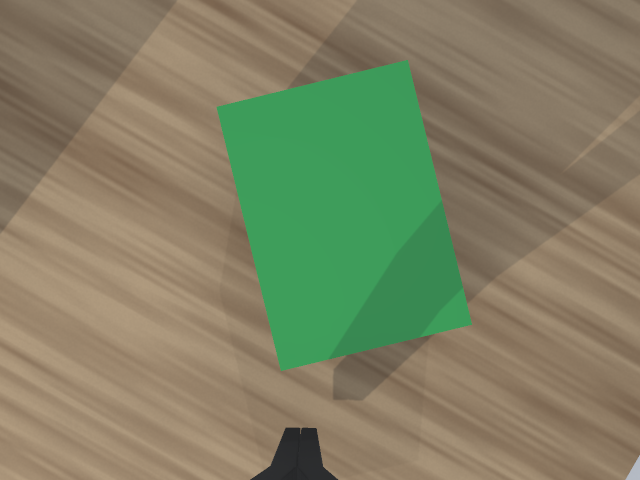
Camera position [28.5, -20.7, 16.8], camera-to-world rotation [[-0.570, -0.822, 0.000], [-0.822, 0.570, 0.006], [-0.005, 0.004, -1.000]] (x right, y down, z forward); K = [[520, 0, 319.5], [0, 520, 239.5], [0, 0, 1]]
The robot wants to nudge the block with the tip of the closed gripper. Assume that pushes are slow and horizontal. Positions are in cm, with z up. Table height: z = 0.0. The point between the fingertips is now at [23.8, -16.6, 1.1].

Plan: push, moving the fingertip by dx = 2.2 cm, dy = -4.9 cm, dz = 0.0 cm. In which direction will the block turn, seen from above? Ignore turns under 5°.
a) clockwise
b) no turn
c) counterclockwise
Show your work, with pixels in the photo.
The push goes from [300, 443] to [392, 291].
In the photo, it goes mostly up.
The center of mass is at [340, 219].
The push's line passes right of the center of mass.
Pushing up, right of the center of mass, turns it counterclockwise.
Answer: c
